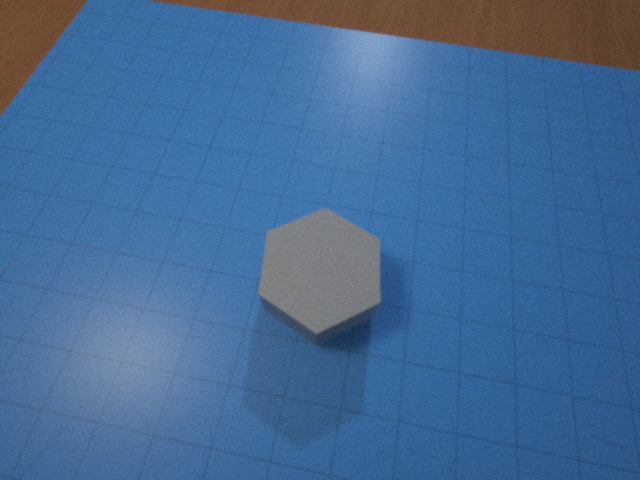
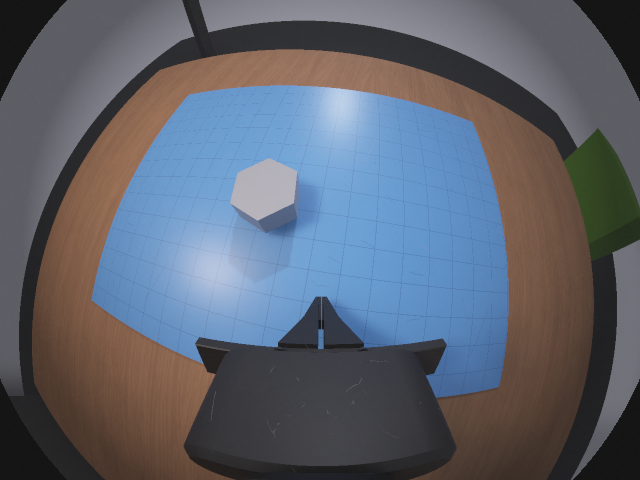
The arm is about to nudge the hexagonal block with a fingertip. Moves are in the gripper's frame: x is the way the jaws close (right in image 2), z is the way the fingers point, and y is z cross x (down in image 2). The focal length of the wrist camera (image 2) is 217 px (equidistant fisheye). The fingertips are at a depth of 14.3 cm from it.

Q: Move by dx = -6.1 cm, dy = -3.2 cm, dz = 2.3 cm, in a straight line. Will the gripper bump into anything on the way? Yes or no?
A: No
